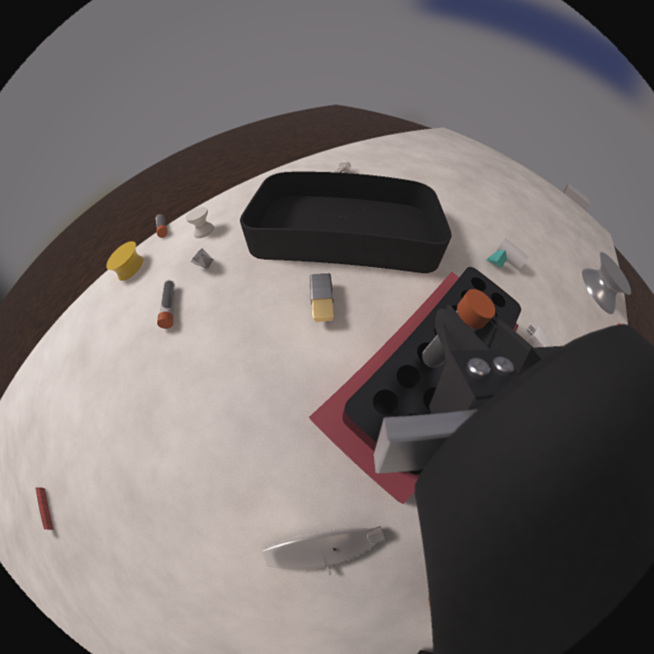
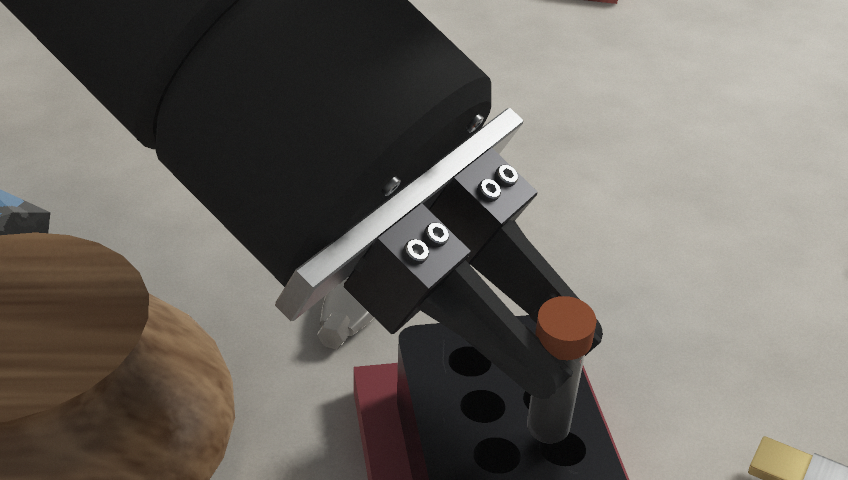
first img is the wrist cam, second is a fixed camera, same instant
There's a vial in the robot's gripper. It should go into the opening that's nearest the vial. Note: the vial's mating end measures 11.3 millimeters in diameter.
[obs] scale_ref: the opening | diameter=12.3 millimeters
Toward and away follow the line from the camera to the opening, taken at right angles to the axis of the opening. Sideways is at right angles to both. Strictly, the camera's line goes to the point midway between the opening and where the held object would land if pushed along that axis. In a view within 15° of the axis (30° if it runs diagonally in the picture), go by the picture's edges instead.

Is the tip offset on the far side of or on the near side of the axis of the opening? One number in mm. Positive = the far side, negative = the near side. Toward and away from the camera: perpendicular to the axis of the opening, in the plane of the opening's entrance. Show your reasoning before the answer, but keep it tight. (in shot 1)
Shot 1: tip at (431, 358), opening at (427, 352)
Shot 2: tip at (548, 427), opening at (562, 448)
Let g be the gap along the axis, d the offset away from shot 1's camera, and s the offset to the right in shot 1
s ≈ 3.4 mm
In shot 1 it looks -1.0 mm out along the axis: 0.53 g + 0.85 d - 0.02 s = -1.0
In shot 2 it looks 4.6 mm out along the axis: 0.68 g - 0.69 d - 0.27 s = 4.6
Solving: g = 4.3 mm, d = -3.8 mm
Answer: -3.8
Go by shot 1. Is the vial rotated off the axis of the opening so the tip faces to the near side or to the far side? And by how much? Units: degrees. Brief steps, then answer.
If it were straight, the vial would be seen about 32° from end-on
It's seen about 40° from end-on
Its top leans 40 - 32 = 8° to the far side, so its tip points to the near side
Answer: 8° to the near side
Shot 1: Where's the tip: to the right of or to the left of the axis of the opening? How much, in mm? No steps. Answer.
3.4 mm right
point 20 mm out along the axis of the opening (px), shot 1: (442, 334)
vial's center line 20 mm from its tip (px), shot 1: (451, 337)
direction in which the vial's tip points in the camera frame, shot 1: [-0.11, 0.56, 0.82]
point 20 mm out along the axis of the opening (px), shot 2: (571, 393)
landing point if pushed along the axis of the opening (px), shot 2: (546, 438)
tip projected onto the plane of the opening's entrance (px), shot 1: (428, 361)
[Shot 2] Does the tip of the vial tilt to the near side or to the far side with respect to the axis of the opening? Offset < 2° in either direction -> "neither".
far side
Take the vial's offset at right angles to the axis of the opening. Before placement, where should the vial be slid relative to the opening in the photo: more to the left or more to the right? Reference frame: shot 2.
It should be slid more to the right.
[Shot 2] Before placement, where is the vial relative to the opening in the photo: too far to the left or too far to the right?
It's too far to the left.
